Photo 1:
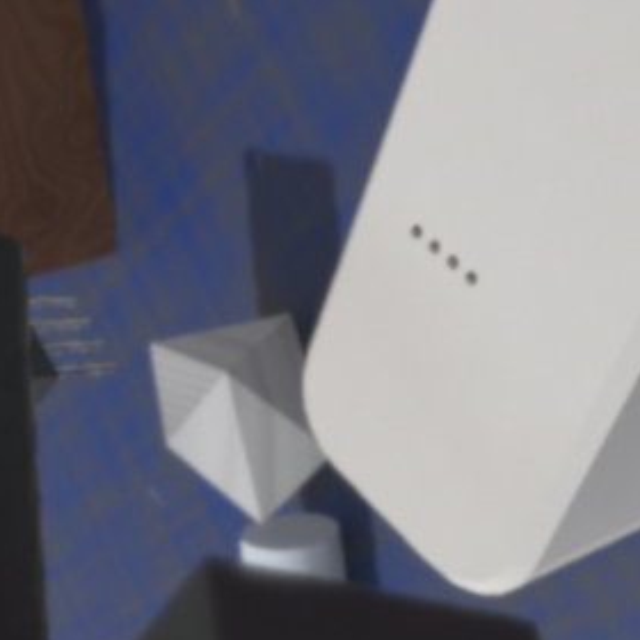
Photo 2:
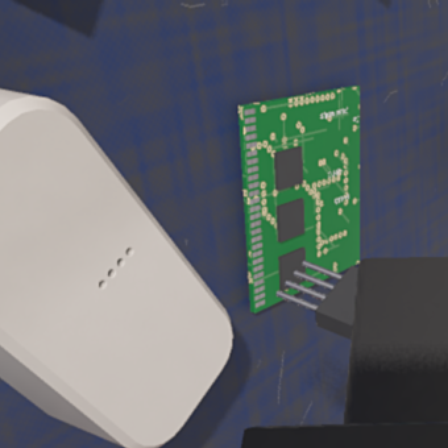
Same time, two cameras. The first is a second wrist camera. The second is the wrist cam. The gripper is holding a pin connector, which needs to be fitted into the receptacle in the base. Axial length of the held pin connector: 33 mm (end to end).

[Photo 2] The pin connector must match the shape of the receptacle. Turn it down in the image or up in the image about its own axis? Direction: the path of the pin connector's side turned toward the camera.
Down
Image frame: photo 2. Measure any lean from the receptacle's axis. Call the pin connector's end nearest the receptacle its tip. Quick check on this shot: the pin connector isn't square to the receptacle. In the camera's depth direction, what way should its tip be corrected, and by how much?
Away from the camera, 12°
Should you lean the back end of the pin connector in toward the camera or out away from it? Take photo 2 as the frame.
toward
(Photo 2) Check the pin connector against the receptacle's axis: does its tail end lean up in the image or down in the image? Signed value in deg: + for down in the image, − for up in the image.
5
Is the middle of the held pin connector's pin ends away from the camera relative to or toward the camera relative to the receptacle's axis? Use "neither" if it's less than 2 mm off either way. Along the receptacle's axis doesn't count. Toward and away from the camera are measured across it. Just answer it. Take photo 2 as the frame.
neither
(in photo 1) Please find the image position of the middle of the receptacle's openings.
(443, 253)
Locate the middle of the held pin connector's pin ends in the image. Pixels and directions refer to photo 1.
(92, 332)
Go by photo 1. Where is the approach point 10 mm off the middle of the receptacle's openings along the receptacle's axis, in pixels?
(366, 278)
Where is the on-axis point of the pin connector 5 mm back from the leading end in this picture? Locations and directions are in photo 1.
(48, 335)
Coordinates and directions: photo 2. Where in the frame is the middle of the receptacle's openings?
(116, 267)
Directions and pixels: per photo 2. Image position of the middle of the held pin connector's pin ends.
(291, 277)
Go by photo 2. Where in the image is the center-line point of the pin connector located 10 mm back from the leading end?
(346, 299)
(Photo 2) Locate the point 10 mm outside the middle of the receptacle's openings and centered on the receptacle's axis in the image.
(157, 280)
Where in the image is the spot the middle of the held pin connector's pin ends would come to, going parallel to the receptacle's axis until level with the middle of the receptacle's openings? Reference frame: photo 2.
(129, 233)
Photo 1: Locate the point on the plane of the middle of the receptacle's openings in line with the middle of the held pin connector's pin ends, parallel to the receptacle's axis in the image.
(392, 240)
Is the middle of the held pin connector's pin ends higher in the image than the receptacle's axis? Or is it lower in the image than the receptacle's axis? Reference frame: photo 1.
Higher
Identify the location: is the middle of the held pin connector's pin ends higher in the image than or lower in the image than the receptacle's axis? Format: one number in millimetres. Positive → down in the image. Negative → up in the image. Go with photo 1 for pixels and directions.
-2.7
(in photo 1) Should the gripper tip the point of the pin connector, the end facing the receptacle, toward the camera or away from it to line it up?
Toward the camera
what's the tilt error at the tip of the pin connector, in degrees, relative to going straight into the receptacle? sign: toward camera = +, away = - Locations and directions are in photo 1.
-10°
